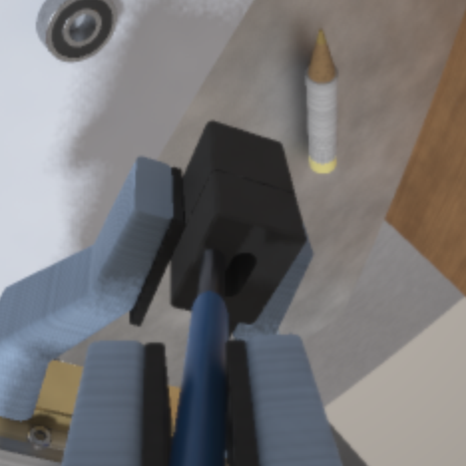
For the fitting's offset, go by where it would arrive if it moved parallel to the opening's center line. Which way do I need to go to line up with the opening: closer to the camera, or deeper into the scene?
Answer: Deeper into the scene.

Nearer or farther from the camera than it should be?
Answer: nearer

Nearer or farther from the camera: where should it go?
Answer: farther

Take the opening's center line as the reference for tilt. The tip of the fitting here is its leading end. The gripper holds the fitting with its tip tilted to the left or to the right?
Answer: The tip is tilted to the right.

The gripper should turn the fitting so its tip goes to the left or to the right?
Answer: So the tip goes to the left.

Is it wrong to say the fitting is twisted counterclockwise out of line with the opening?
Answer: No

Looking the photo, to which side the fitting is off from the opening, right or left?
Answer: Left

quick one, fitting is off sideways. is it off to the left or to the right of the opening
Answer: to the left

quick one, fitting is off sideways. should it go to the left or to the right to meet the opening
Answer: to the right

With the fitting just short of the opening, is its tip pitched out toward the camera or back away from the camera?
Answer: Back away from the camera

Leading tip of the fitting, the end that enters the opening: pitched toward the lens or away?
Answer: Away

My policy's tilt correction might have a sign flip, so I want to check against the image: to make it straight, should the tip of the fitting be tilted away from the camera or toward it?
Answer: The tip should be tilted toward the camera.
